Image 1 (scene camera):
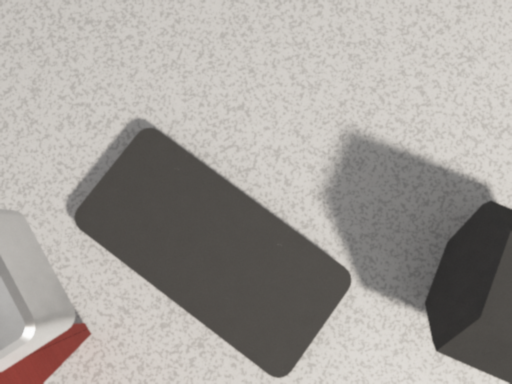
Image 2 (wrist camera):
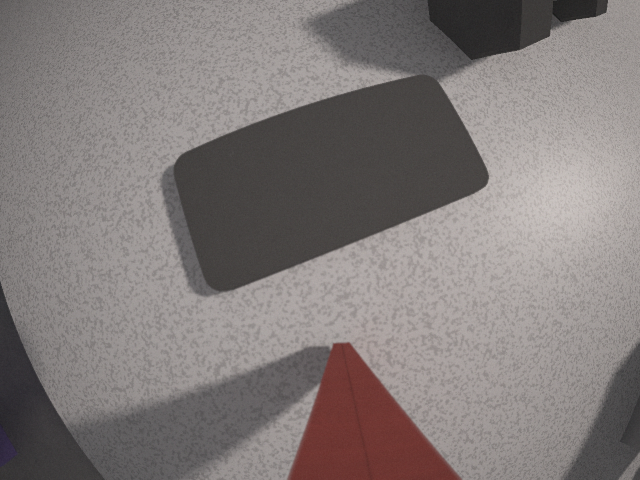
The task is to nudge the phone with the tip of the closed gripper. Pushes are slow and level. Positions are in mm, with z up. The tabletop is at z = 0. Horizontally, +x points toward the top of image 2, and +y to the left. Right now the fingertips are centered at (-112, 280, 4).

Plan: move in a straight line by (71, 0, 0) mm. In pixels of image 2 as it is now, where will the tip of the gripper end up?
(340, 184)

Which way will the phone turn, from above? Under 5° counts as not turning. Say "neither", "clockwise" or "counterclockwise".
neither
